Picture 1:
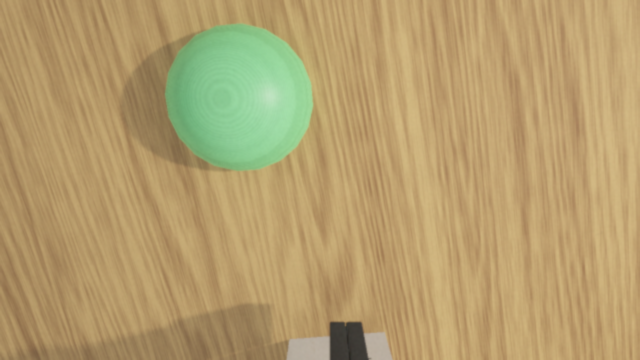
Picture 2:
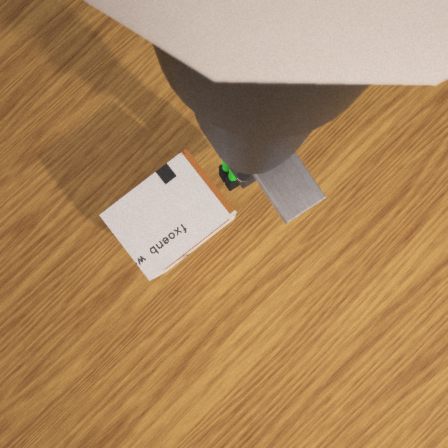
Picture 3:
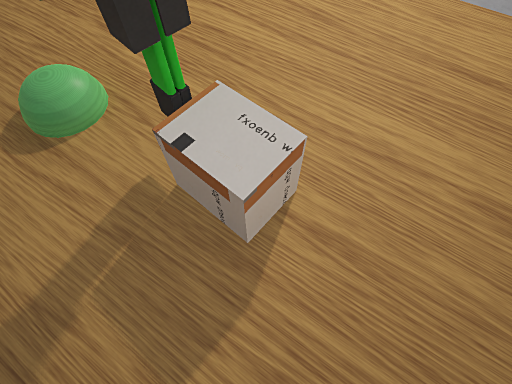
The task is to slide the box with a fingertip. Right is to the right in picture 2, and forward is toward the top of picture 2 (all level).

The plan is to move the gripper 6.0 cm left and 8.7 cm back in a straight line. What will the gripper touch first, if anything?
The box
